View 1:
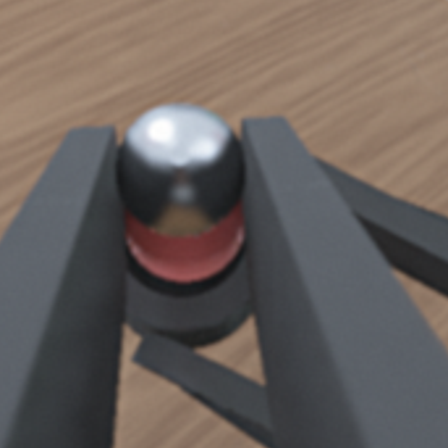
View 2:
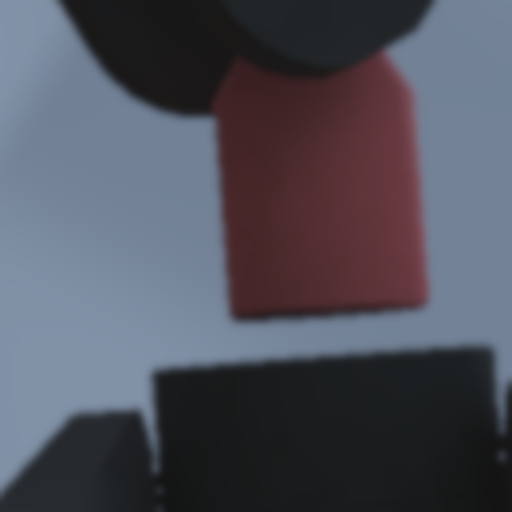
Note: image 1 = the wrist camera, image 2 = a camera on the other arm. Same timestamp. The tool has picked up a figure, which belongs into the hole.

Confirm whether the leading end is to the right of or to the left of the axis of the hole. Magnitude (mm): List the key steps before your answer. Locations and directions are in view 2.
Leading end at [330, 315], hole at [323, 356]
Gap along the axis ≈ 3.1 mm
Pushed straight in, it lands at [333, 355]
Its miss has a component of 9.7 px to the right
Scale that way ≈ 12.86 px/mm
Offset = 9.7 / 12.86 = 0.8 mm
Final answer: right, 0.8 mm
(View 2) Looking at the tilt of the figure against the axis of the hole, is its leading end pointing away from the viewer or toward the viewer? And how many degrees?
0°
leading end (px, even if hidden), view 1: [185, 221]
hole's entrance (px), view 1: [182, 229]
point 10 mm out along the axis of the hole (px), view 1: [180, 216]
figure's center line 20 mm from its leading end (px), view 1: [182, 190]
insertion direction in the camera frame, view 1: [-0.07, 0.27, 0.96]
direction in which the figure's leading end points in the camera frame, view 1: [-0.07, 0.27, 0.96]
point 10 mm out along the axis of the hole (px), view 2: [314, 228]
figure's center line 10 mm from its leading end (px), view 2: [320, 187]
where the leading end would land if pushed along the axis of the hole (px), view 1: [185, 225]
